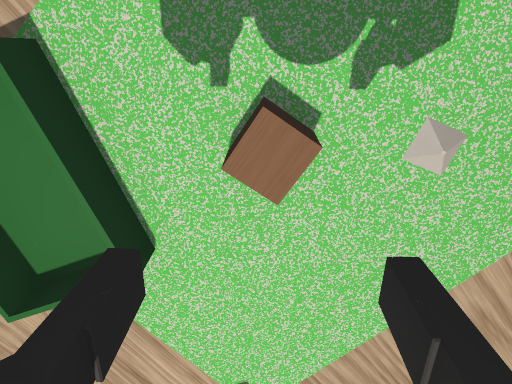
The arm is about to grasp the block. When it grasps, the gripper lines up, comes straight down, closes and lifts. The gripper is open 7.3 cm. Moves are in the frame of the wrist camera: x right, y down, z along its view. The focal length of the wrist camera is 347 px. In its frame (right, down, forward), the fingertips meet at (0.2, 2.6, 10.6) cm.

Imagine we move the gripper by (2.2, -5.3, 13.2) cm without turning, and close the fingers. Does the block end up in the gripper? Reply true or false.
false
